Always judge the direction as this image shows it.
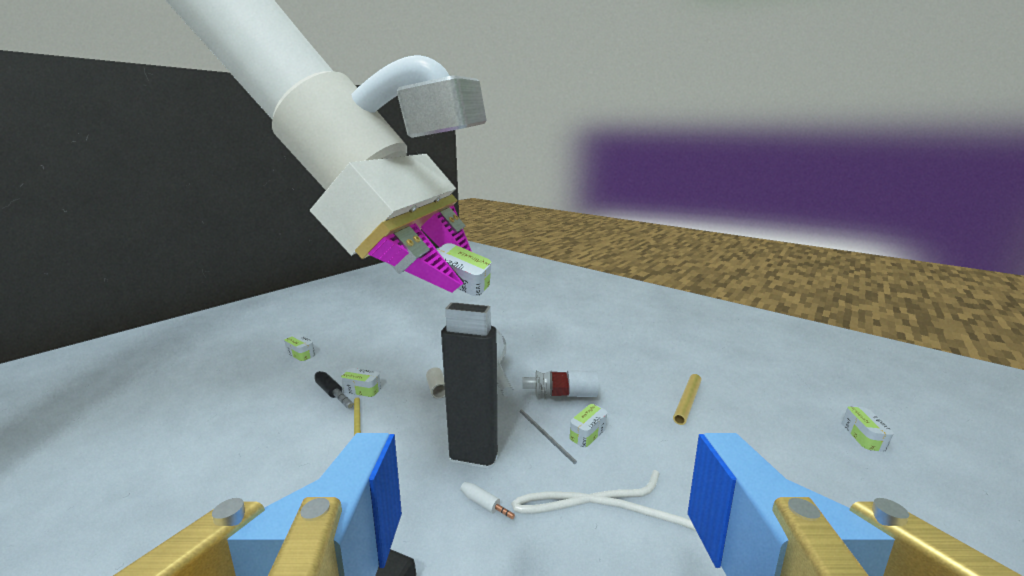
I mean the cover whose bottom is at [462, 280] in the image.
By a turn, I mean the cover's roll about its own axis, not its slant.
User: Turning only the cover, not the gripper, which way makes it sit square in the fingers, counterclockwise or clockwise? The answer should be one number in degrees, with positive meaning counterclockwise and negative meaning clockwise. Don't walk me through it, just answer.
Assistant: 14
